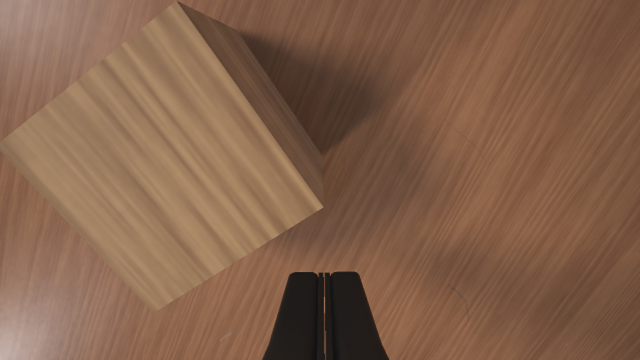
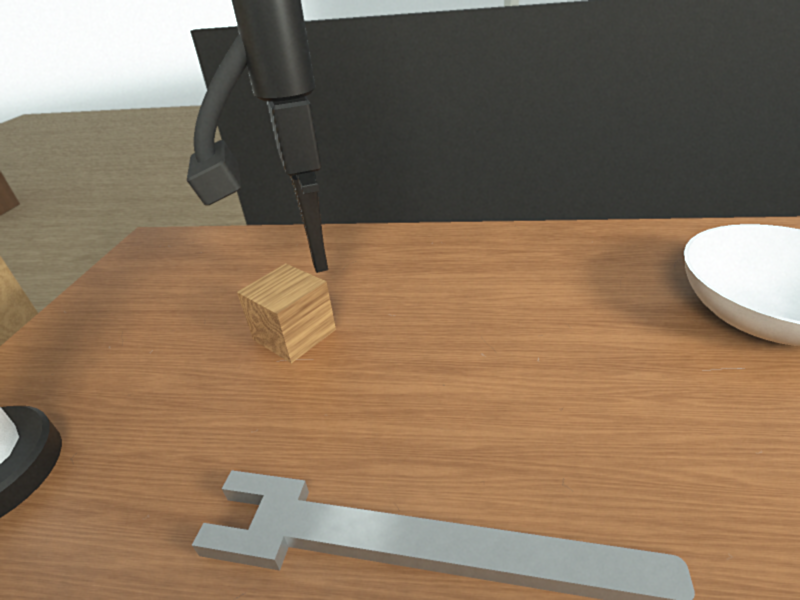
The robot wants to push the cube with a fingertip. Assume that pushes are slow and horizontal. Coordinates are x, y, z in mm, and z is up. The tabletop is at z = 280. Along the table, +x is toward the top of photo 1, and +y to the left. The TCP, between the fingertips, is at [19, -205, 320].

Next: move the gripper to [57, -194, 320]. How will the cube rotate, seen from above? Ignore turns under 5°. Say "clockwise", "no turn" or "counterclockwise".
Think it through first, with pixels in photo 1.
The push goes from [324, 290] to [280, 157].
In photo 1, it goes mostly up.
The center of mass is at [200, 152]. Projected to the push's height, it's at [181, 165].
The push's line passes right of the center of mass.
Pushing up, right of the center of mass, turns it counterclockwise.
Answer: counterclockwise

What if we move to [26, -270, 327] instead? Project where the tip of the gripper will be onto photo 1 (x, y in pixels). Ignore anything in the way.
[579, 284]

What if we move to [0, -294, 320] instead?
[627, 348]
